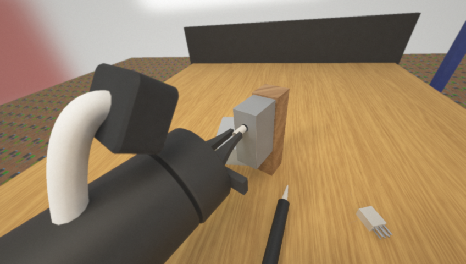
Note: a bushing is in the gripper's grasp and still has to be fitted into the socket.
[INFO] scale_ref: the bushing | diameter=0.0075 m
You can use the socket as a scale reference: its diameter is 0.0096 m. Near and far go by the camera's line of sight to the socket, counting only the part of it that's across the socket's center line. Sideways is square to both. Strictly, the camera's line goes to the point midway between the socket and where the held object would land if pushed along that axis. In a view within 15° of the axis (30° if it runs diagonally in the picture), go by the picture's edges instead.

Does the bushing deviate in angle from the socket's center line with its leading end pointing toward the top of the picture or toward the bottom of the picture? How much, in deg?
Can't tell exactly from this view: probably between 19° up and 16° down. A closer look or another angle would help.

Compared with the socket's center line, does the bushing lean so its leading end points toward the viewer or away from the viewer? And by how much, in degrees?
Can't tell exactly from this view: probably between 38° toward and 7° away. A closer look or another angle would help.
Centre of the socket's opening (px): [244, 127]
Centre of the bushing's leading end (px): [243, 128]
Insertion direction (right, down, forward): [0.61, -0.49, 0.62]
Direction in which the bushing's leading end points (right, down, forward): [0.61, -0.49, 0.62]
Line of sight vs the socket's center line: 48°
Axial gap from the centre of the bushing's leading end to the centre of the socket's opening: 1 mm
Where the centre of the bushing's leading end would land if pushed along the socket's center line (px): [244, 127]
